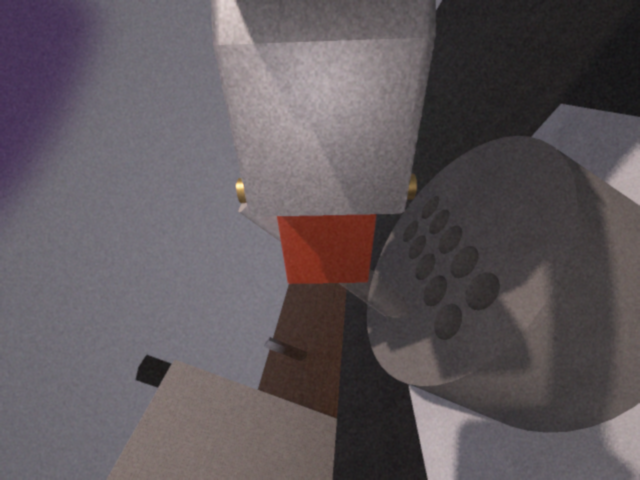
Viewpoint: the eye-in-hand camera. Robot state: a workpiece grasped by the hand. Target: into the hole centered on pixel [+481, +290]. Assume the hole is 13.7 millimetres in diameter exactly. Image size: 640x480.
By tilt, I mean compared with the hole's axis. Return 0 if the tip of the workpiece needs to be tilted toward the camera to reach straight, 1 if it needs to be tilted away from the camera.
0

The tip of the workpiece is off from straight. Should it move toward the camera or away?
toward

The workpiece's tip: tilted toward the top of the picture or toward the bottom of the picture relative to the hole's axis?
Down

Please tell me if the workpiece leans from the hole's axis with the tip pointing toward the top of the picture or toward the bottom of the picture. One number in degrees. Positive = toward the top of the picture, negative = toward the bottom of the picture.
-10

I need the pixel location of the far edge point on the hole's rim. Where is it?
[467, 286]

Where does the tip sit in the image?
[406, 315]

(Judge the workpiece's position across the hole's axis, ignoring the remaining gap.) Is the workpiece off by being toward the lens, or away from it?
Away from the lens, 18.3 mm.

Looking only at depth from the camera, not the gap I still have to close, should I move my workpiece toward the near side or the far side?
Toward the near side.

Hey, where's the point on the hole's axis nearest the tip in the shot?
[459, 279]

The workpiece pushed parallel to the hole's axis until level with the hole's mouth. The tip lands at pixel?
[426, 324]

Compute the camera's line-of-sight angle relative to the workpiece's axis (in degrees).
43

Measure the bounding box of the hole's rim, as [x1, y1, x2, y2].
[465, 272, 499, 310]

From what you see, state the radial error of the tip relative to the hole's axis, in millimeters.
26.9
